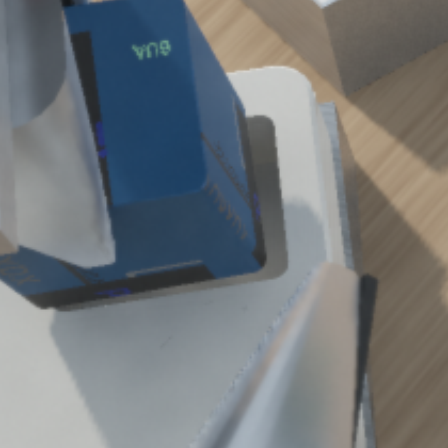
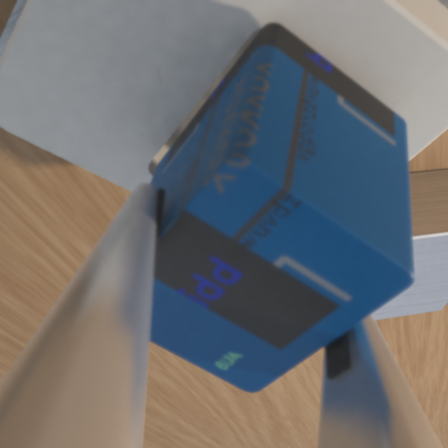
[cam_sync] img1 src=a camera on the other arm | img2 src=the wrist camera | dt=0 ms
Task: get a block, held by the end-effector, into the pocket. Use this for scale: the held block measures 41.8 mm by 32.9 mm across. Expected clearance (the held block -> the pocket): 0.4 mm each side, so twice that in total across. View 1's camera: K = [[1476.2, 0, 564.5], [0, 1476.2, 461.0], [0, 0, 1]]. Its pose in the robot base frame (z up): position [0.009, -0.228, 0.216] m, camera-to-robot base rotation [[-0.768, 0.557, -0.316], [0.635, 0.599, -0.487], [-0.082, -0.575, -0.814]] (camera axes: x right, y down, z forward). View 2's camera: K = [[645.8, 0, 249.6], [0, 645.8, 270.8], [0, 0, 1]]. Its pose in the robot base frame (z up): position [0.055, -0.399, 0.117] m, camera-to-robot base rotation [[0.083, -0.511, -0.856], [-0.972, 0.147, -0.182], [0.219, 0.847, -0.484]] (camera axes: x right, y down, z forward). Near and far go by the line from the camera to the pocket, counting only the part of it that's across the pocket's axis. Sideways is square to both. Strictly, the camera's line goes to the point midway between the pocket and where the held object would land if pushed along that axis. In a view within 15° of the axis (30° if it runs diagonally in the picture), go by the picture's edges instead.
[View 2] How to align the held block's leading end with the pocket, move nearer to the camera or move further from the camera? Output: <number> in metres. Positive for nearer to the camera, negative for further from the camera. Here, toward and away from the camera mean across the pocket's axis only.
-0.0026

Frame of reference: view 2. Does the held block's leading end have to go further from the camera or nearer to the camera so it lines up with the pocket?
further

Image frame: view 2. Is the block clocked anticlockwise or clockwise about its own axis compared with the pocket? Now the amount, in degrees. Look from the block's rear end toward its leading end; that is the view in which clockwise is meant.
1° anticlockwise

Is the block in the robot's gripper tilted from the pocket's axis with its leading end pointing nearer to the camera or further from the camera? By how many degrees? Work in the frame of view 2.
6° further

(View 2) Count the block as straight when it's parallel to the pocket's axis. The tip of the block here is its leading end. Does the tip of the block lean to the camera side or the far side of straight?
It leans to the far side, by 6°.

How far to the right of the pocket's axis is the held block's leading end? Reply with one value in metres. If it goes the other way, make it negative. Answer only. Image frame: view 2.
0.0019

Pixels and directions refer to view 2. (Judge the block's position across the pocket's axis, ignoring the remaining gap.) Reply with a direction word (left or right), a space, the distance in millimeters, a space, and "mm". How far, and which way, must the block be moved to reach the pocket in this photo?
left 1.9 mm

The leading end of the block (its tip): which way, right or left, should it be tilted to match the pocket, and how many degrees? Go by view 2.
Left, 7°

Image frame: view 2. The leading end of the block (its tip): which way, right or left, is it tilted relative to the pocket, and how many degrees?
Right, 7°
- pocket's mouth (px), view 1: [164, 211]
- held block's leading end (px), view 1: [139, 202]
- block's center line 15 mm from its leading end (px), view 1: [111, 171]
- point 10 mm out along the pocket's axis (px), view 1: [146, 183]
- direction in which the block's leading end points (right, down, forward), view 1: [0.02, 0.17, 0.99]
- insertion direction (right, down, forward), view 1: [0.04, 0.32, 0.95]
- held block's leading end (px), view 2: [275, 148]
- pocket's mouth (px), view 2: [265, 145]
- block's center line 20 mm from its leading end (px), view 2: [262, 212]
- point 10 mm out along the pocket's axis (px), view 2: [265, 178]
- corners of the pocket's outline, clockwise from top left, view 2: [261, 21], [399, 116], [268, 235], [143, 171]
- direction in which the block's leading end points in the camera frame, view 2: [0.14, -0.70, 0.70]
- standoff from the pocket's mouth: 0.0043 m
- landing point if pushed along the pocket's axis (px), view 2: [274, 134]
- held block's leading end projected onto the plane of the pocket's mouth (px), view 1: [146, 214]
